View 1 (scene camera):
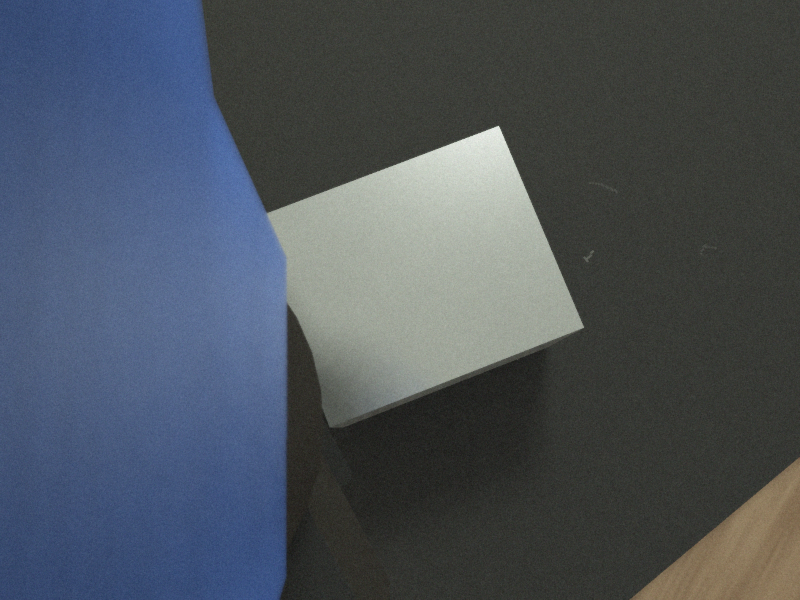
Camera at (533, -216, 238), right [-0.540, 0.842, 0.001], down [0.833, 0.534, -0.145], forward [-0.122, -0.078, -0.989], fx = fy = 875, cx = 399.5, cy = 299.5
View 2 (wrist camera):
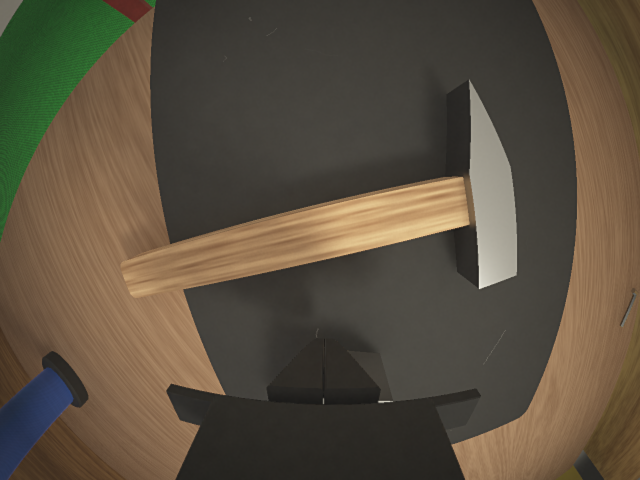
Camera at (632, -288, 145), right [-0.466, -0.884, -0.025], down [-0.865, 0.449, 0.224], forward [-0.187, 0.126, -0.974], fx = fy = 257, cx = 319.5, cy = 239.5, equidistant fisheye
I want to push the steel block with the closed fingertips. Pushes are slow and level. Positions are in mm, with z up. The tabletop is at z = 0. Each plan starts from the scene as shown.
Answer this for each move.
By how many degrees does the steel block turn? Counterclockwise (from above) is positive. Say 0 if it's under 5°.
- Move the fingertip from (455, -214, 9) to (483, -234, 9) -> 10
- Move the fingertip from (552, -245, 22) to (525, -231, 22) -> 11
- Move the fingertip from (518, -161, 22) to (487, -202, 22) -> 24
